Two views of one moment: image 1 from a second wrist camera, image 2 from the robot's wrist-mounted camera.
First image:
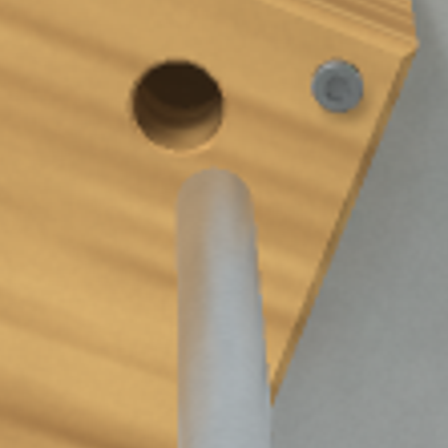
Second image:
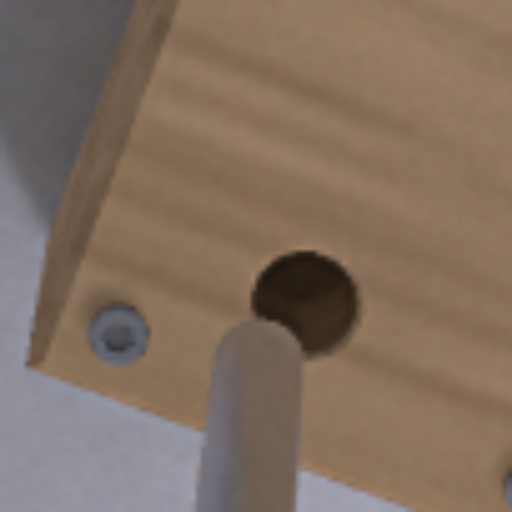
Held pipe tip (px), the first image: (214, 205)
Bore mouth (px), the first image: (178, 108)
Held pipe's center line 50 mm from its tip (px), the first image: (225, 432)
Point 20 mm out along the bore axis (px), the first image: (170, 174)
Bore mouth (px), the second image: (304, 304)
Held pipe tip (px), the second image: (259, 362)
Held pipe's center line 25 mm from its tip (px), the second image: (247, 484)
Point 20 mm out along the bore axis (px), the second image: (310, 387)
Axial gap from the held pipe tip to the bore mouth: 21.3 mm
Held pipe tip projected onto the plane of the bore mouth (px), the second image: (256, 275)
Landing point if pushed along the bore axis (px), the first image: (220, 133)
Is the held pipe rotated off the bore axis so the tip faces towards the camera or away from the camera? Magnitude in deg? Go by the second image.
0°
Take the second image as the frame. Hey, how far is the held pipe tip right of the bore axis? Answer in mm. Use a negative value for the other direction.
-3.5
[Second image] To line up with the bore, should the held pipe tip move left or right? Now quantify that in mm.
Right, 3.5 mm
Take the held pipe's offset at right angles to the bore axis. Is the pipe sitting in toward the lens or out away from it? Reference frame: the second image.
in
